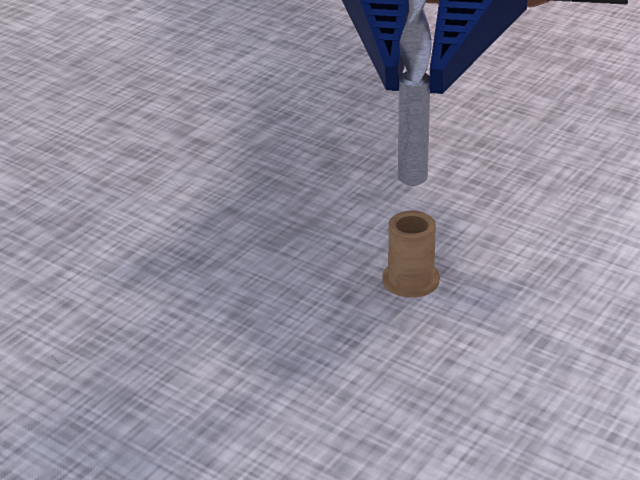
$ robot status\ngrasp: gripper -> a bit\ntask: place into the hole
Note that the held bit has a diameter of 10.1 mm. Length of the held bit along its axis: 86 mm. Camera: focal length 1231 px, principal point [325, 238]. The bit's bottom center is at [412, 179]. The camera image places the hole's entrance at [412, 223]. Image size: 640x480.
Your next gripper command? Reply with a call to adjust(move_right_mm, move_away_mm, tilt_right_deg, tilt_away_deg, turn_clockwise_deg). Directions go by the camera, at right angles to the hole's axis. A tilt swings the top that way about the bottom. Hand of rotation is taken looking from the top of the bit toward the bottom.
adjust(0.1, 0.3, 0, 0, 0)
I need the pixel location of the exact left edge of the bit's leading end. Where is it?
[400, 179]
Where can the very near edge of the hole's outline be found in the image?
[411, 232]
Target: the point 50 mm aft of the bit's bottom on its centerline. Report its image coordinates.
[415, 43]
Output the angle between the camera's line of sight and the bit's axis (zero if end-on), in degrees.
58 deg
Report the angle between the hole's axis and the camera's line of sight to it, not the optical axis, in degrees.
56 deg
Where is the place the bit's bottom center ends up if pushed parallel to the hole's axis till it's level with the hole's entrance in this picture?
[411, 223]
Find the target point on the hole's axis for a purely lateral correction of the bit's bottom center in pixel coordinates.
[413, 179]
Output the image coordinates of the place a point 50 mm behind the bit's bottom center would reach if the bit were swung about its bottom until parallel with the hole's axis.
[415, 43]
